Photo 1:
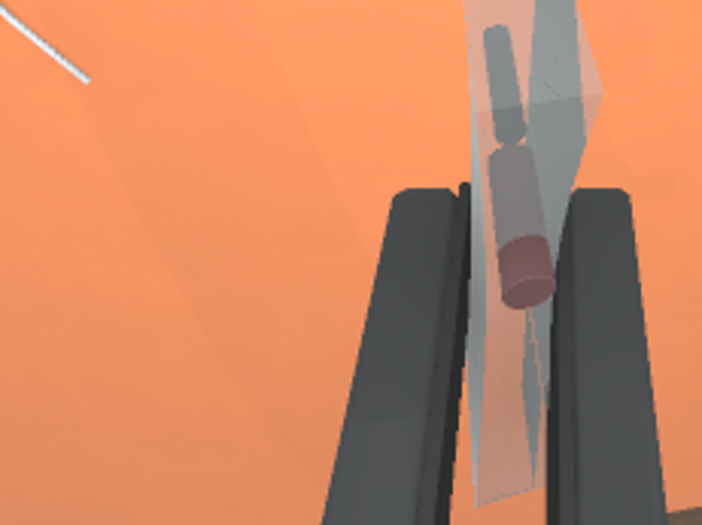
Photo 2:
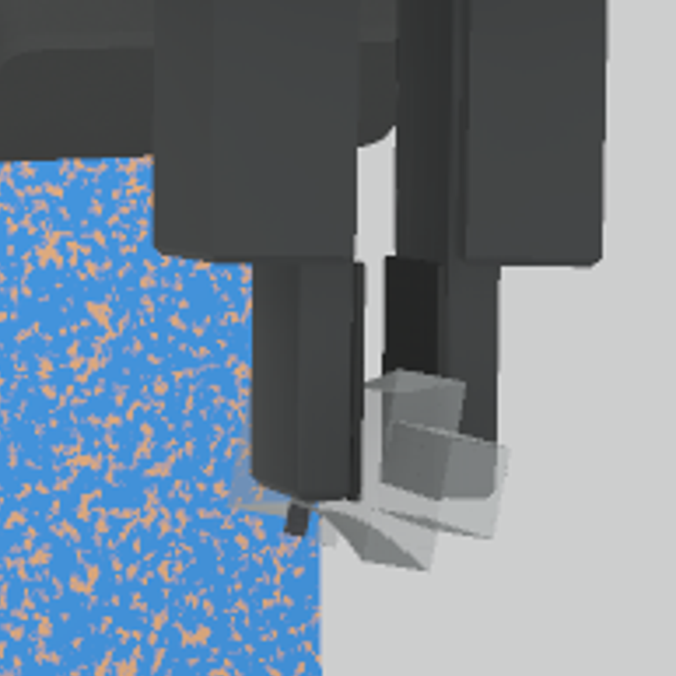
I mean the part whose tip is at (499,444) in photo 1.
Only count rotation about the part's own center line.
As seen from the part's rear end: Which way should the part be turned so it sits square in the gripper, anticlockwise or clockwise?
clockwise

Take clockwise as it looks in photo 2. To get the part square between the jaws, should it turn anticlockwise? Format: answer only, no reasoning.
yes

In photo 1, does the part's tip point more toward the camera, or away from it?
away

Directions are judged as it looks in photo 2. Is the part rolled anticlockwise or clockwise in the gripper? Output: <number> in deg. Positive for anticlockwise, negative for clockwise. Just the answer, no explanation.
-10.5

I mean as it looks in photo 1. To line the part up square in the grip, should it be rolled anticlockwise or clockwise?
clockwise

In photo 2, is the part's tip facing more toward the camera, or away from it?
toward
